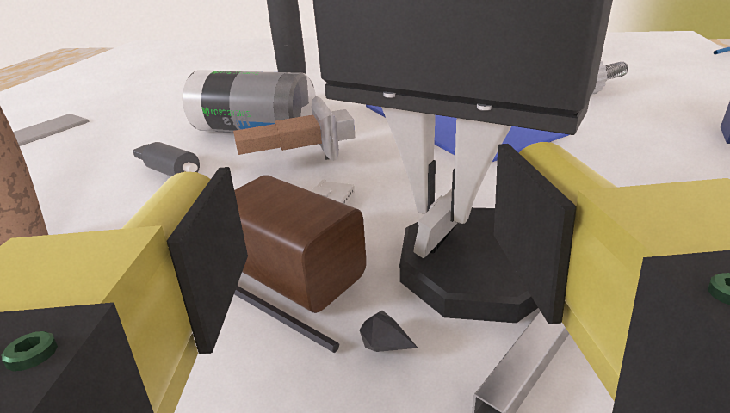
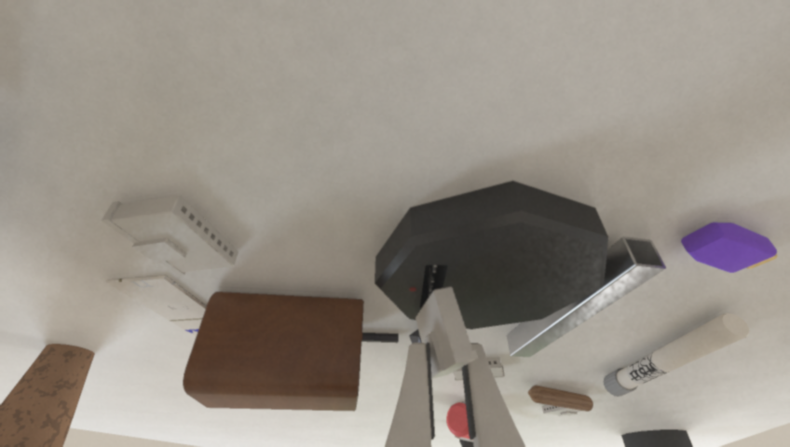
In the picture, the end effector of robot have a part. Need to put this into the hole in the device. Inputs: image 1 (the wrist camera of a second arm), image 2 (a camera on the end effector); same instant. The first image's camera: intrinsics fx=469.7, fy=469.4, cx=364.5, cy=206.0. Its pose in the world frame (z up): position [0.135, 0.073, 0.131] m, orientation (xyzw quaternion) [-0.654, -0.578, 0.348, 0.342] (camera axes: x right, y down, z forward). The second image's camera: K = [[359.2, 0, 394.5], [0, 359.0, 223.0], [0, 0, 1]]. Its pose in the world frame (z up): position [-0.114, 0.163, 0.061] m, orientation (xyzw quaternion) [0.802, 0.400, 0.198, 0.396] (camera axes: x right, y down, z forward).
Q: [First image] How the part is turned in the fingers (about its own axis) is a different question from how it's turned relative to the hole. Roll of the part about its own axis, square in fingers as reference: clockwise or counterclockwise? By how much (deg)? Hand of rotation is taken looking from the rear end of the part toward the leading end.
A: 9 degrees clockwise
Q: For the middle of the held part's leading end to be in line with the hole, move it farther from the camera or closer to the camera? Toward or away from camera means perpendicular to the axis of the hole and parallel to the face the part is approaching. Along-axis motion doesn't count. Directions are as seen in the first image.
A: farther
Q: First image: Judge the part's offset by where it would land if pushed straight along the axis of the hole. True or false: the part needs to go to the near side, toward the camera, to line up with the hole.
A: False
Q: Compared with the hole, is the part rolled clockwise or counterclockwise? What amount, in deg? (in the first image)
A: 7 degrees clockwise
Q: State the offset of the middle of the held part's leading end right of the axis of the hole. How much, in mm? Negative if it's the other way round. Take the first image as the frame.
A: -2
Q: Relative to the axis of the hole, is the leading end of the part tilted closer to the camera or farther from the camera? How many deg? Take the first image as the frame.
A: 13 degrees farther
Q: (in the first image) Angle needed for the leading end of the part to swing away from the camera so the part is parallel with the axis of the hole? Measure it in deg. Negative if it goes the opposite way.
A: -13
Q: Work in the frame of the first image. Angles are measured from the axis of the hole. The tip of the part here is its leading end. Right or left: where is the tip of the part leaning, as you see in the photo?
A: left
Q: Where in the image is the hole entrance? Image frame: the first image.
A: x=440, y=234
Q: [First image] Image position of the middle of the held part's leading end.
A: x=436, y=236
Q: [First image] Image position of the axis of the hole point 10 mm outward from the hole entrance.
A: x=441, y=215
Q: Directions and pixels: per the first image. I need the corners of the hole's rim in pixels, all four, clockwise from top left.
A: x=447, y=217, x=459, y=220, x=433, y=253, x=420, y=249
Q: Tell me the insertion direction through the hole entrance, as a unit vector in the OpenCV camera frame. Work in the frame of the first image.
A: [0.06, 0.85, 0.52]
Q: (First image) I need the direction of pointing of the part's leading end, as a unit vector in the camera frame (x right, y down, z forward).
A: [-0.07, 0.69, 0.72]
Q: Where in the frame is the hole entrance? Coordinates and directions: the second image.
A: x=432, y=288
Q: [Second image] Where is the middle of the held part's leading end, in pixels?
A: x=431, y=303
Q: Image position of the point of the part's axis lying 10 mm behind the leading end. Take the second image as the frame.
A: x=441, y=336
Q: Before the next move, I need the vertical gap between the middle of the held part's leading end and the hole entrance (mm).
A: 2
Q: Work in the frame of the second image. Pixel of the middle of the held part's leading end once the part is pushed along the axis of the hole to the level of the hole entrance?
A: x=431, y=296
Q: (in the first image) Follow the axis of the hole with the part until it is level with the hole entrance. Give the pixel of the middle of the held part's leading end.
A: x=435, y=241
